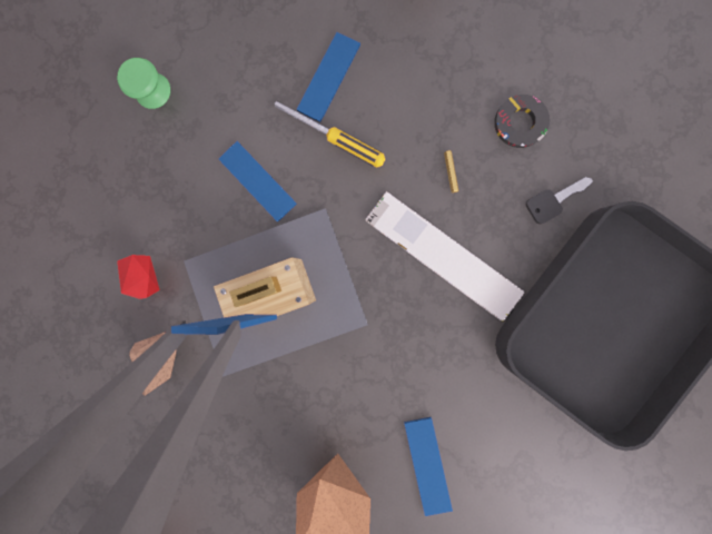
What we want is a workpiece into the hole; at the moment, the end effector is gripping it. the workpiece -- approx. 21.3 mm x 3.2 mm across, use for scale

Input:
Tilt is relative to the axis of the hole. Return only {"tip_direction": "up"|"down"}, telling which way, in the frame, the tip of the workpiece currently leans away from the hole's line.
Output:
{"tip_direction": "down"}
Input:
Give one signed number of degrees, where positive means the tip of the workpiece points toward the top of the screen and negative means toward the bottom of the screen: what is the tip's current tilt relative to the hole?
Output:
-4
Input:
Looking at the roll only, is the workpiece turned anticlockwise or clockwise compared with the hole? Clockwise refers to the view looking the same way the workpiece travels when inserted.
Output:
Clockwise
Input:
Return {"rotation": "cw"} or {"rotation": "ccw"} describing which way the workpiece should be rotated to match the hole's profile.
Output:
{"rotation": "ccw"}
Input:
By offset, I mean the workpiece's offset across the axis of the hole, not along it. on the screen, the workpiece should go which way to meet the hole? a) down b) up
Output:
b
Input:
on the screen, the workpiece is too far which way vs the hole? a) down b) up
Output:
a
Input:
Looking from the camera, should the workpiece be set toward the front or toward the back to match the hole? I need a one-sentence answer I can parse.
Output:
It should be set toward the back.
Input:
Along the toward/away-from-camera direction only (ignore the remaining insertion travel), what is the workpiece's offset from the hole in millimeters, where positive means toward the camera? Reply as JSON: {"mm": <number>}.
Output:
{"mm": 2.3}
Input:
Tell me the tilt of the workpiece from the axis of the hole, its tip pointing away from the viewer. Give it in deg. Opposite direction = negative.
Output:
-4
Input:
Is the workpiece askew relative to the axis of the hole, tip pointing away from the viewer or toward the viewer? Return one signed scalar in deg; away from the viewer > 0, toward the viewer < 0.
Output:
-4
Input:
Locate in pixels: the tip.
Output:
[261, 316]
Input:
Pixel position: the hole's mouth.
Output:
[252, 292]
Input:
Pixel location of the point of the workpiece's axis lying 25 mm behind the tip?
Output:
[243, 320]
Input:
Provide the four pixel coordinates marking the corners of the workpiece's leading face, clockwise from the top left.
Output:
[245, 313], [277, 314], [277, 319], [245, 318]
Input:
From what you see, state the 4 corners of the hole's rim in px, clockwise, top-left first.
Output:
[236, 295], [267, 283], [269, 289], [237, 300]
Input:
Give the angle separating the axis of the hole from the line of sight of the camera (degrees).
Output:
19
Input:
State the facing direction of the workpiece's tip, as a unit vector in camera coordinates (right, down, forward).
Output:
[0.14, 0.08, 0.99]
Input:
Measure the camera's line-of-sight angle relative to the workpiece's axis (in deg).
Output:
23
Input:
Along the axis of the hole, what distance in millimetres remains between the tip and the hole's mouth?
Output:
3.2 mm
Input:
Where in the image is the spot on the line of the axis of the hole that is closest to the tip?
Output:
[250, 292]
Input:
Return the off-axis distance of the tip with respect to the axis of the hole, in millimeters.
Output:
16.7
